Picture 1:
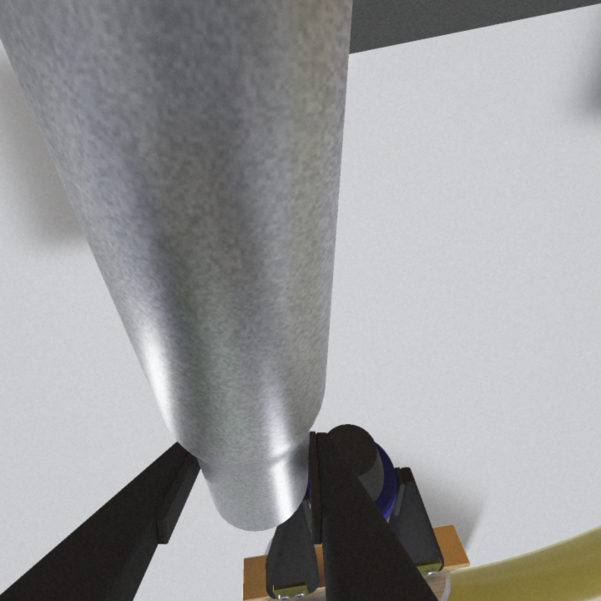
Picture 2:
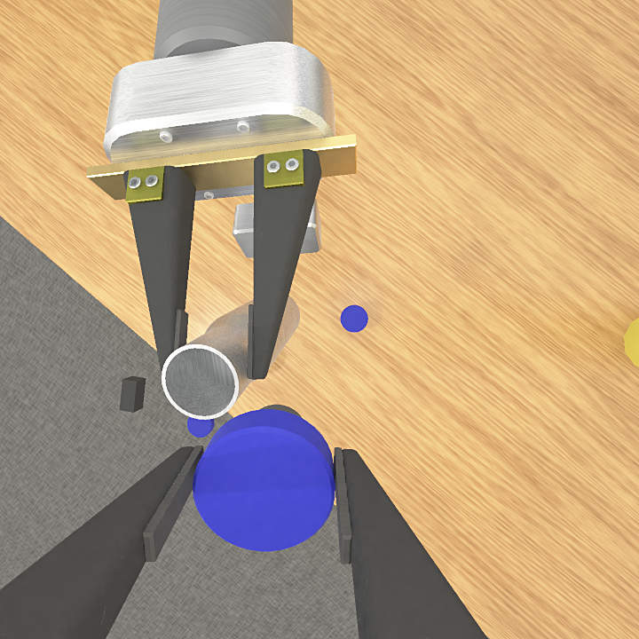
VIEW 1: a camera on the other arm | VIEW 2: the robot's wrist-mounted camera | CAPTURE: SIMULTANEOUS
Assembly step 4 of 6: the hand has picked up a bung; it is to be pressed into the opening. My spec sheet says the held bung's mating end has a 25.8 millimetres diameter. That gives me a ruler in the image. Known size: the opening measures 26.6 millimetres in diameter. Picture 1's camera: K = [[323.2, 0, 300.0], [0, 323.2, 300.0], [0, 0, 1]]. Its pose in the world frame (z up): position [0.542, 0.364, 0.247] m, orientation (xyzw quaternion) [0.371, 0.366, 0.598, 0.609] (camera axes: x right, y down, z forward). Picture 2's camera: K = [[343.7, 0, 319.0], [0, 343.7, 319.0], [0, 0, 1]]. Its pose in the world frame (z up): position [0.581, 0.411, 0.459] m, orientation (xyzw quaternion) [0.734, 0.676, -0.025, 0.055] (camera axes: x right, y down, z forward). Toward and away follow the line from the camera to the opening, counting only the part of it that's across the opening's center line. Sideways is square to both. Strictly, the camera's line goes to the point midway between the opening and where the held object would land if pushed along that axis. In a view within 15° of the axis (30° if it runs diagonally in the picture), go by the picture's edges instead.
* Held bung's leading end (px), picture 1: (348,449)
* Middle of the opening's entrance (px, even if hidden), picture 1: (260,475)
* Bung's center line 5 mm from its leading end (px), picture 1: (349,456)
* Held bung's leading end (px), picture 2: (277,431)
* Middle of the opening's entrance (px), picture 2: (199,382)
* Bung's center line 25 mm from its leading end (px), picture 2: (266,481)
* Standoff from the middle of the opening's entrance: 11 mm
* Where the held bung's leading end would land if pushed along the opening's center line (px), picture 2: (283,416)
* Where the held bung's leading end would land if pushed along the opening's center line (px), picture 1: (351,432)

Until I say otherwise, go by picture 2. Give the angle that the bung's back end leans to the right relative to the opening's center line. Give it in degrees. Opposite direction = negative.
5

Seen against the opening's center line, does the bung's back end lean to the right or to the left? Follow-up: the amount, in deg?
Right, 5°

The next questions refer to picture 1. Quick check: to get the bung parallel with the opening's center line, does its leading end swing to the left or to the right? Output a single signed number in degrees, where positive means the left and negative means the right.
-6

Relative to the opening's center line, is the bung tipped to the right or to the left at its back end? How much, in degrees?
Right, 6°

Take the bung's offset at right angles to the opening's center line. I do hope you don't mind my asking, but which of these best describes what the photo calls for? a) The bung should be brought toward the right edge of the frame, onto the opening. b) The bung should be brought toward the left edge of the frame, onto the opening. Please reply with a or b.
b
